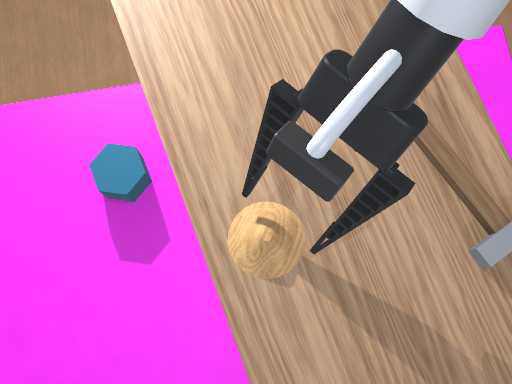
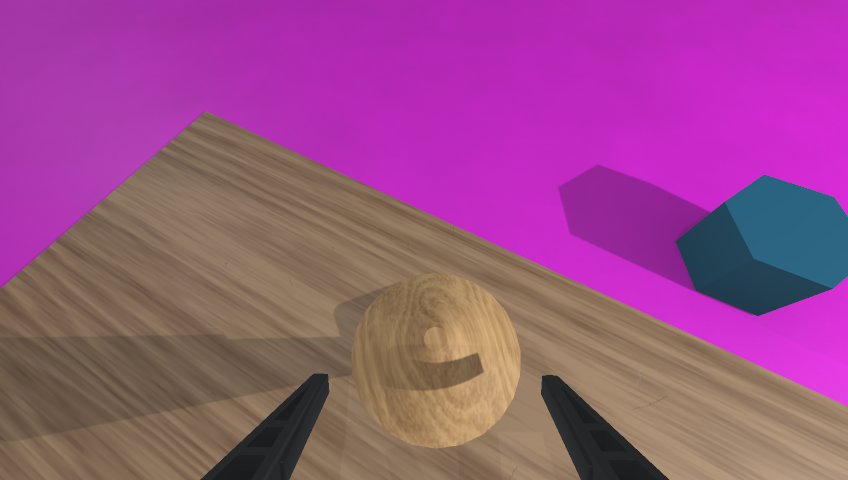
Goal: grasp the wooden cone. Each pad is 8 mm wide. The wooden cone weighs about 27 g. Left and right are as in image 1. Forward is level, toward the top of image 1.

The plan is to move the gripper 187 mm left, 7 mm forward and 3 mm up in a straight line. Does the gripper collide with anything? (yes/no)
yes
